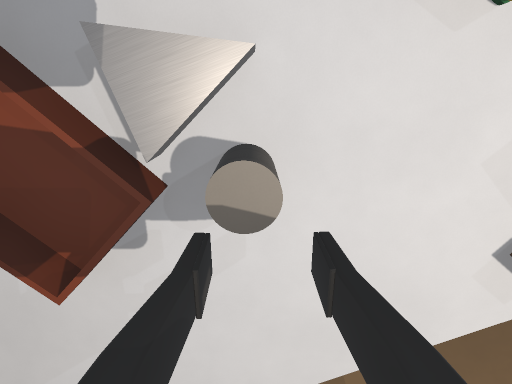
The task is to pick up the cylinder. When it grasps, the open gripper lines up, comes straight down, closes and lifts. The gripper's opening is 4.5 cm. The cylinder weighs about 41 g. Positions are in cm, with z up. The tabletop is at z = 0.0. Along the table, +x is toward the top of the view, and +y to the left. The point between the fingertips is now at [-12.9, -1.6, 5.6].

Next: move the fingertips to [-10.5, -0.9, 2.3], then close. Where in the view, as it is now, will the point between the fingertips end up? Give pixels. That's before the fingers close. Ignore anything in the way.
[245, 181]

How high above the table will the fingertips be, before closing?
2.3 cm

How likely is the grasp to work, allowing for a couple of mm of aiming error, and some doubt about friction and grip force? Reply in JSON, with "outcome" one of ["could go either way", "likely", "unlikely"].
{"outcome": "likely"}
